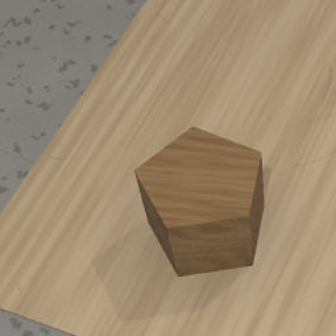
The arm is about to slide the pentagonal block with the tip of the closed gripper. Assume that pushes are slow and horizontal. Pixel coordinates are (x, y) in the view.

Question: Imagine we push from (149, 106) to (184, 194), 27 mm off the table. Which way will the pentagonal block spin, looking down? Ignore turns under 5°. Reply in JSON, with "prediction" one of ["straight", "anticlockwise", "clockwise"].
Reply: {"prediction": "anticlockwise"}

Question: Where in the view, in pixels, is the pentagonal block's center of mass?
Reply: (205, 204)

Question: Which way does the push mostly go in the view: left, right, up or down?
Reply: down
